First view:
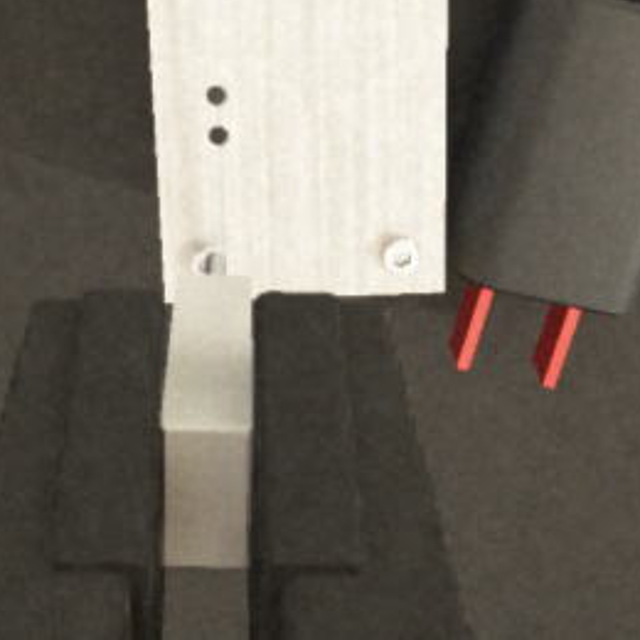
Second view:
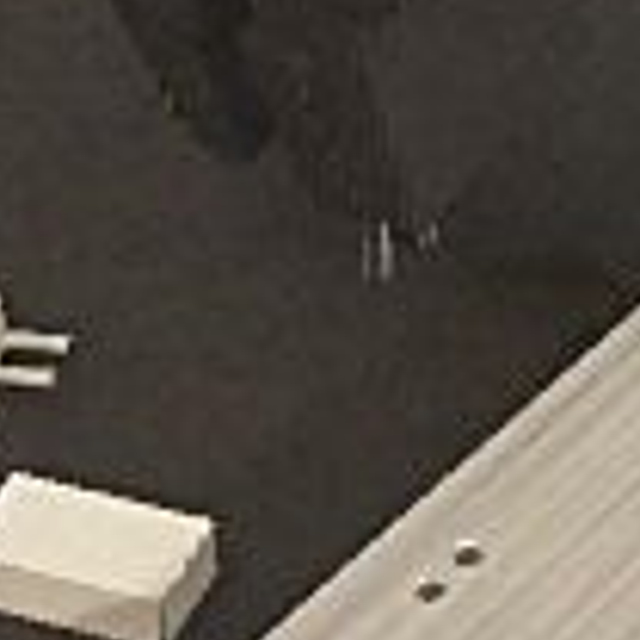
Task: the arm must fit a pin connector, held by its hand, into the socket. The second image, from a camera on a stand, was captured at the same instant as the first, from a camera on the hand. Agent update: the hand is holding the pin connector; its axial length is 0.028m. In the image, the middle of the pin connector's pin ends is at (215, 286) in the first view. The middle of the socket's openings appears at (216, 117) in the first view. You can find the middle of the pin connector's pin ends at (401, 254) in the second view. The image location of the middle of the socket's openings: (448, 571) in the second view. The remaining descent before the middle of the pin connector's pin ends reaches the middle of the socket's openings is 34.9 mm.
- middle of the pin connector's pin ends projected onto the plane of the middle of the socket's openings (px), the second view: (426, 588)
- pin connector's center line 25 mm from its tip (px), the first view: (206, 470)
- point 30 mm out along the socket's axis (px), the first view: (216, 234)
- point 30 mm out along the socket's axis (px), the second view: (428, 286)
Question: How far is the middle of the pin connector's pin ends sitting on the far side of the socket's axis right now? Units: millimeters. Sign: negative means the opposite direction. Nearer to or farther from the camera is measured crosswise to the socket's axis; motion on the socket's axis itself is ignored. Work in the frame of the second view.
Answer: -1.8
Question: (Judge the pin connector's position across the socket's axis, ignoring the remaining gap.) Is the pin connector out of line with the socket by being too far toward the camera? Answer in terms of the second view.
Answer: Yes
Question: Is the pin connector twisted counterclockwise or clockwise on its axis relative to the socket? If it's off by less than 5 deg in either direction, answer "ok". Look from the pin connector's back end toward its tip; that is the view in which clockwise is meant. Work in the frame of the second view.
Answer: ok
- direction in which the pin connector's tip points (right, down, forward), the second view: [-0.01, 0.80, 0.61]
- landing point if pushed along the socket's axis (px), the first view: (215, 137)
